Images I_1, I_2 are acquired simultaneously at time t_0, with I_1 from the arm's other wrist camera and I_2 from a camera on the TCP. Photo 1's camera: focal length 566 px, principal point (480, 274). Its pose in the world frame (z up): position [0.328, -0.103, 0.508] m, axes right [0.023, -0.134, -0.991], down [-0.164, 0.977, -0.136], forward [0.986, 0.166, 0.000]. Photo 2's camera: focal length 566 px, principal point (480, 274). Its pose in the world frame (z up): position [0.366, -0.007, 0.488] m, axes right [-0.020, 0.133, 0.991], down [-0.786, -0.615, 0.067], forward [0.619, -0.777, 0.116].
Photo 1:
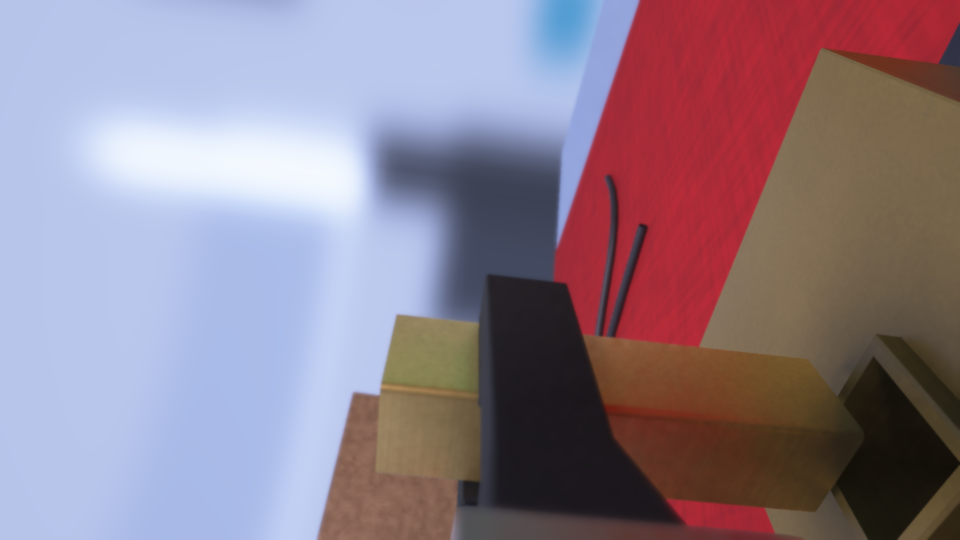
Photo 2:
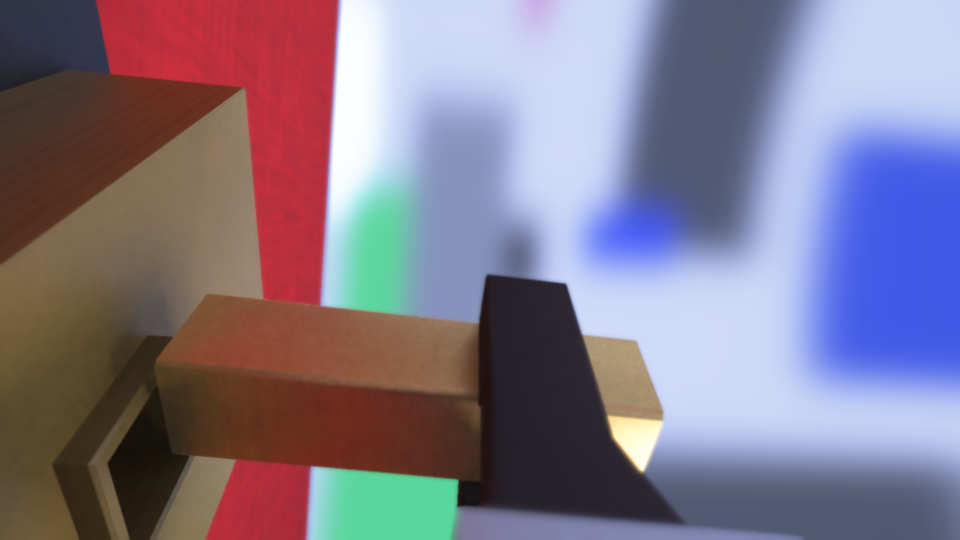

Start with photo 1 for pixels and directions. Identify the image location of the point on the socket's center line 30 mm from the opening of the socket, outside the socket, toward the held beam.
(624, 419)
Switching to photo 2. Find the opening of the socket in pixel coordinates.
(156, 457)
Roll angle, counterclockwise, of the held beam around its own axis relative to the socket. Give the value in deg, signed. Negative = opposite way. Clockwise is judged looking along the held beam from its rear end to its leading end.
+1
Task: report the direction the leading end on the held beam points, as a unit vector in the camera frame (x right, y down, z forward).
[-0.99, -0.11, -0.07]
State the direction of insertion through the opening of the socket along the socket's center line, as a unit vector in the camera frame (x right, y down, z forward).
[-0.99, -0.07, -0.12]
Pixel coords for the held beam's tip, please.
(192, 370)
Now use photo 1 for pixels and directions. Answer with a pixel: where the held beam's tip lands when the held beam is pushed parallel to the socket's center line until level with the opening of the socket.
(821, 434)
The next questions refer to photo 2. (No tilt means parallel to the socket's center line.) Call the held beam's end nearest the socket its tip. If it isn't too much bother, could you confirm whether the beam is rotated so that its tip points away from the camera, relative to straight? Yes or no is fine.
Yes
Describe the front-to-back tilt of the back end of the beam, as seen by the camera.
Leaning toward the camera
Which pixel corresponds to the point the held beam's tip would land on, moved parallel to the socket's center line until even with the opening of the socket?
(177, 370)
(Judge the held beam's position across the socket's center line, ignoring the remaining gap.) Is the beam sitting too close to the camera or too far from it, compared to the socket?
Too far
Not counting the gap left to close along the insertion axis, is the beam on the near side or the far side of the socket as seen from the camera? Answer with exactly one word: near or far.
far
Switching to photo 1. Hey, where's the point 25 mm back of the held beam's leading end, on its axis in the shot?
(630, 415)
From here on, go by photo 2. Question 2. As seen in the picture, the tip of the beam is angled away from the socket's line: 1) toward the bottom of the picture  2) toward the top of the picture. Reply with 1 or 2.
2
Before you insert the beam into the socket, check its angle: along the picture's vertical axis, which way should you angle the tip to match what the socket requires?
Down
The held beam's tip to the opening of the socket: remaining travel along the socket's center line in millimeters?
1.8 mm
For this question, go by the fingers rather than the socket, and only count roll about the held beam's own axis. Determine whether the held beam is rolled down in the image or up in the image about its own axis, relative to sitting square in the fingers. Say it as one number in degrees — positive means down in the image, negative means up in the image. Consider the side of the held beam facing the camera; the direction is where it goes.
0
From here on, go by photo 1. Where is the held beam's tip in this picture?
(808, 433)
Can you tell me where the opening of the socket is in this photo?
(876, 454)
